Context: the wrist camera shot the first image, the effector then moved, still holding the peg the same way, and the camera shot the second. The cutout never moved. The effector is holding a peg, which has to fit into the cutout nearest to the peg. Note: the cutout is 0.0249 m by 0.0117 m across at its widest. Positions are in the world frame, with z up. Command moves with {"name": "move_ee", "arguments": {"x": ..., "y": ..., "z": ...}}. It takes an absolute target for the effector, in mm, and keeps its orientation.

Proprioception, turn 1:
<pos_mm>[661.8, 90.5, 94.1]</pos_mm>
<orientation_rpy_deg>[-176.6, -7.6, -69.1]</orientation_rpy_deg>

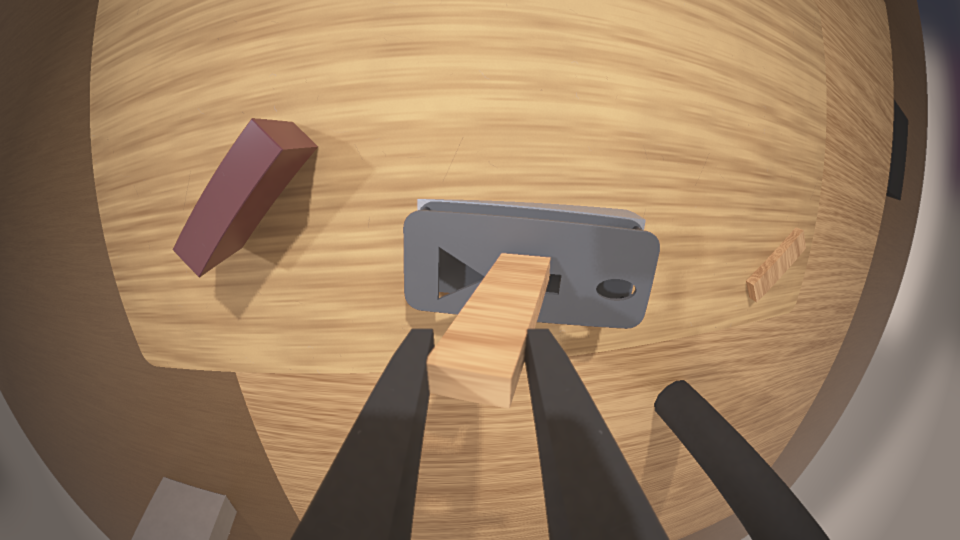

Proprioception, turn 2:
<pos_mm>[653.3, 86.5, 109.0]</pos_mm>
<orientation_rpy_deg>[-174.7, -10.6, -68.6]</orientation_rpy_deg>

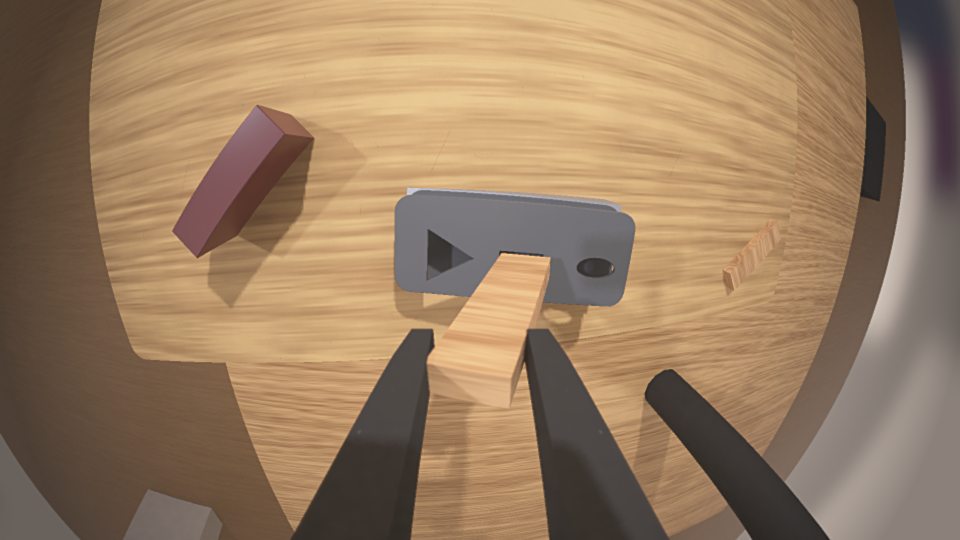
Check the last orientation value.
[-174.7, -10.6, -68.6]
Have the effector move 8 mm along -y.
{"name": "move_ee", "arguments": {"x": 653.3, "y": 78.5, "z": 109.0}}
